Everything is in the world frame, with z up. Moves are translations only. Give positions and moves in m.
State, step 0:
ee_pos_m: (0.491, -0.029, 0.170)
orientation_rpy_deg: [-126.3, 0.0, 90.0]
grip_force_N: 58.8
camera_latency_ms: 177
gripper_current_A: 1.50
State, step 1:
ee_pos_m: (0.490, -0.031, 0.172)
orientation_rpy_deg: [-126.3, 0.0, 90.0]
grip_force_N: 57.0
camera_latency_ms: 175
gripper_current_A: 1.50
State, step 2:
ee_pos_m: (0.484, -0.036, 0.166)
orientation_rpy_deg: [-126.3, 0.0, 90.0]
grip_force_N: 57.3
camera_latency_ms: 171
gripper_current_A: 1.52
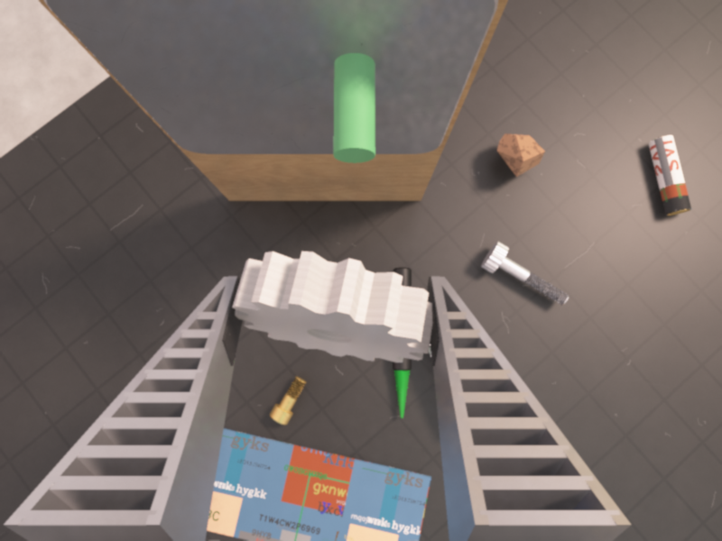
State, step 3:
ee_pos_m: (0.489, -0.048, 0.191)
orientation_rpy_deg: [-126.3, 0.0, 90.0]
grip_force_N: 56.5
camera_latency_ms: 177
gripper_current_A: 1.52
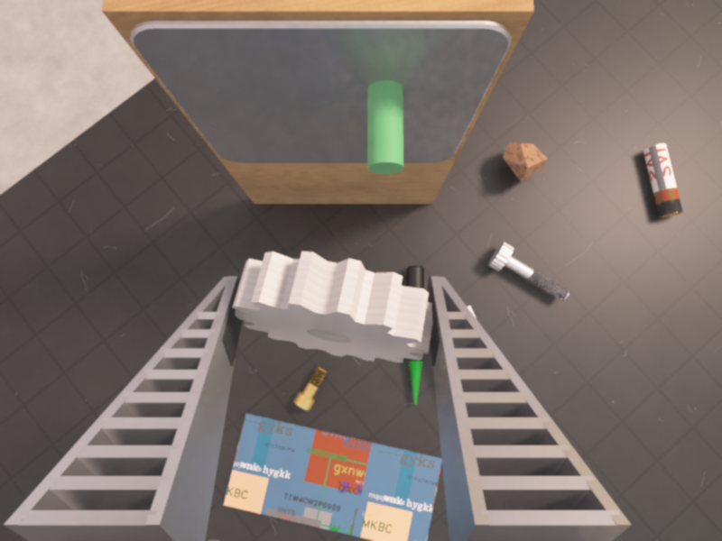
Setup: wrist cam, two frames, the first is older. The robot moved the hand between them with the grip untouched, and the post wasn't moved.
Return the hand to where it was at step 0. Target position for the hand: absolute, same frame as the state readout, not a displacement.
(0.491, -0.029, 0.170)

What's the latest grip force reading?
56.5 N
